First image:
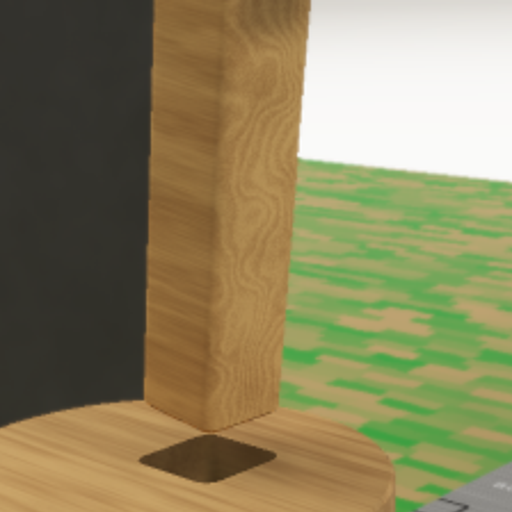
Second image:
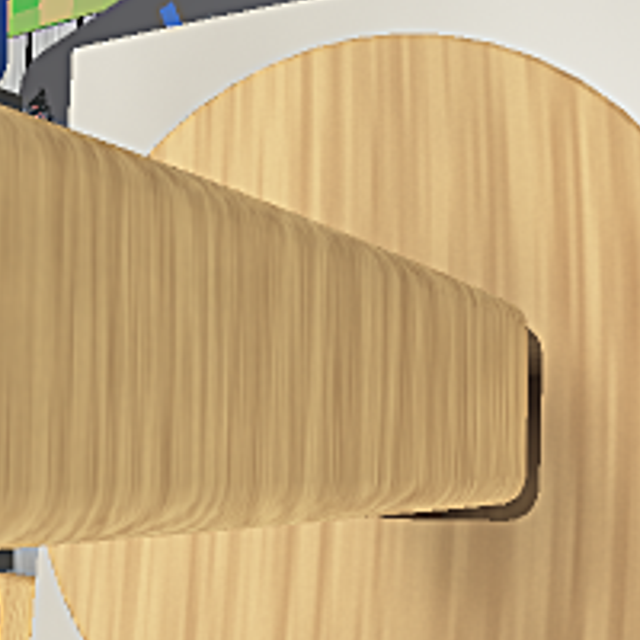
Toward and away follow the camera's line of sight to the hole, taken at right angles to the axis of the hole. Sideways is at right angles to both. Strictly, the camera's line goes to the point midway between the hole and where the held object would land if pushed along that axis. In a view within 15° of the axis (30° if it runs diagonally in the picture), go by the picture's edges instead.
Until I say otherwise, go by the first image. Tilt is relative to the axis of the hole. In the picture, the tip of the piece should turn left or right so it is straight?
right
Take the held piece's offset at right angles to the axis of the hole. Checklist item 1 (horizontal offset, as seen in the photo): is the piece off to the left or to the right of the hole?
Right
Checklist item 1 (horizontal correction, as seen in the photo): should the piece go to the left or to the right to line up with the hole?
Left
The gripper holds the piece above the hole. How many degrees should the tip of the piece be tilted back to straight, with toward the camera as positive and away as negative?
+5°
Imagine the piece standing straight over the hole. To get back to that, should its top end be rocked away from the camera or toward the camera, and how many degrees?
Away from the camera, 5 degrees.
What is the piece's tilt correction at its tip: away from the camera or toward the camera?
The tip needs 5° toward the camera.
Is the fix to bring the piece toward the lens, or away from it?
Toward the lens, 2 mm.
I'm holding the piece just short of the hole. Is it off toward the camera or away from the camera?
It's off away from the camera.
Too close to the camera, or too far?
Too far.
